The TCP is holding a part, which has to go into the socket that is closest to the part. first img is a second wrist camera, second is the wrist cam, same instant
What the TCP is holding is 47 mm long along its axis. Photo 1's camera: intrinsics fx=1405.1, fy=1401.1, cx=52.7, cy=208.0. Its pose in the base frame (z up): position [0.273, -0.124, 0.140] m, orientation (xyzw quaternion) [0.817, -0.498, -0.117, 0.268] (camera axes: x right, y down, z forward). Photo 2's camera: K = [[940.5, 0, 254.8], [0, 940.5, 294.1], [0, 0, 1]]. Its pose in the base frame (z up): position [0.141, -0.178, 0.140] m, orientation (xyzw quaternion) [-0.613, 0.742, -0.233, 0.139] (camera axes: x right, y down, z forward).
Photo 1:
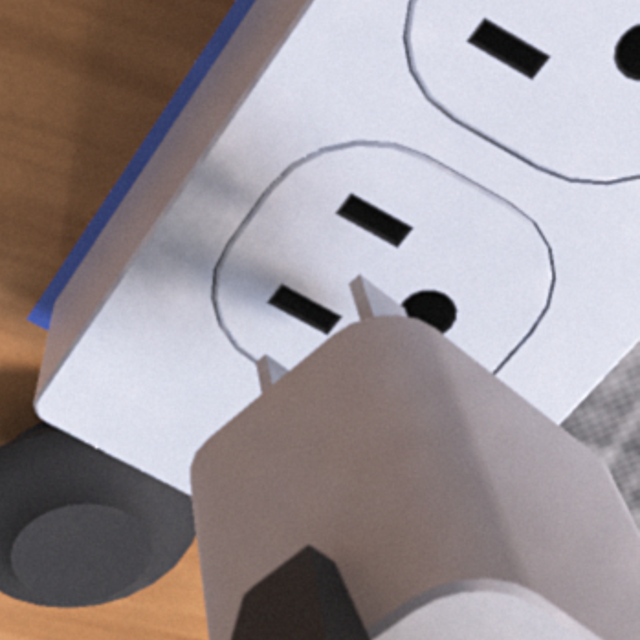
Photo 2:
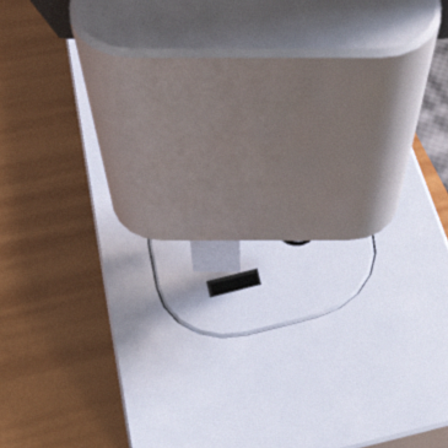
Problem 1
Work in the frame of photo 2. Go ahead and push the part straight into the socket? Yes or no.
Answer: No. Tilt the part's back end 7.4° to the left, pivoting on its tip. Roll it 12.1° anticlockwise, as seen from its back end. Move the part 0.0039 m further from the camera. Then slide it straight in.
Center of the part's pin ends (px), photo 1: (363, 359)
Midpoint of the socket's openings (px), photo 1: (380, 288)
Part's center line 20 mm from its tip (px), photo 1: (405, 499)
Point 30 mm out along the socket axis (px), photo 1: (413, 468)
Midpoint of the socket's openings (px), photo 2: (258, 238)
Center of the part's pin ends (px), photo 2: (255, 228)
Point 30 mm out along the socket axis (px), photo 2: (227, 105)
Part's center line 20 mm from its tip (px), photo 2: (255, 135)
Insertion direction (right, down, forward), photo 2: [0.13, 0.48, 0.87]
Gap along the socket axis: 0.0086 m
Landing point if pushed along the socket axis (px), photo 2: (262, 260)
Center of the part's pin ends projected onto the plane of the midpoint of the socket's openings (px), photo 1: (356, 314)
